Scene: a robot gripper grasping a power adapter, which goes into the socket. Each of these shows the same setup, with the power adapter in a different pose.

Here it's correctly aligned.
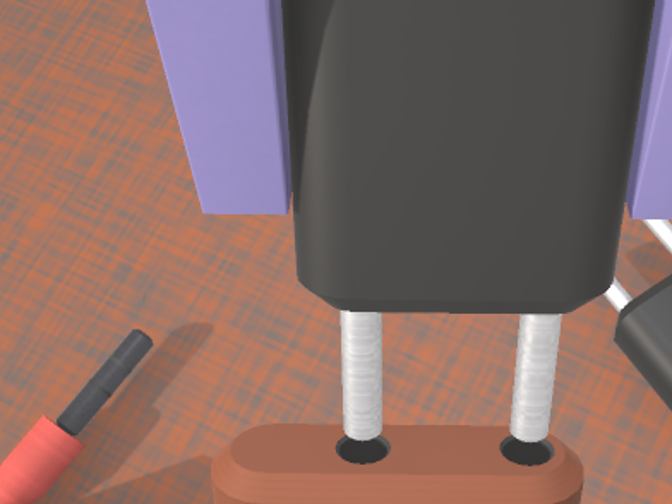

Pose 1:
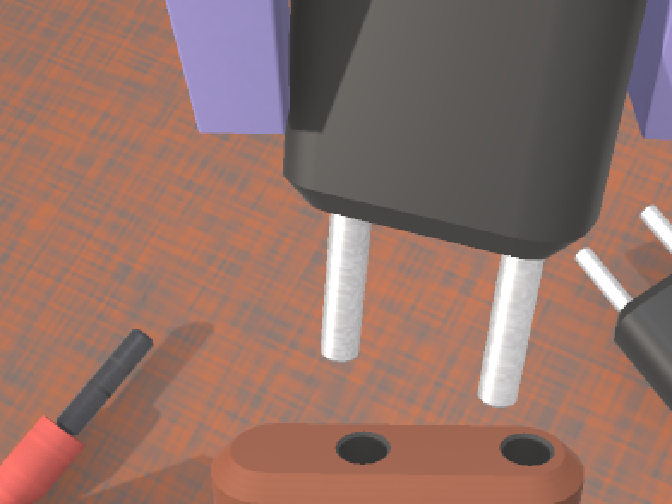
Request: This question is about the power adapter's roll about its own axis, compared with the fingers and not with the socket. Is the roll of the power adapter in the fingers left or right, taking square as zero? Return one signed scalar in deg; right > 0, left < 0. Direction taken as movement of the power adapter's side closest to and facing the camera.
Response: -21
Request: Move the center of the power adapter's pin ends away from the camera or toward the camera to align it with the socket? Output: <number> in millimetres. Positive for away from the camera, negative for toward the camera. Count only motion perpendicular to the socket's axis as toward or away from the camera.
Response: -1.5
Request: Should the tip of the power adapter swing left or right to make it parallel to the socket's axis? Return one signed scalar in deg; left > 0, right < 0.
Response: -6
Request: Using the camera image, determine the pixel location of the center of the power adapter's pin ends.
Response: [415, 377]
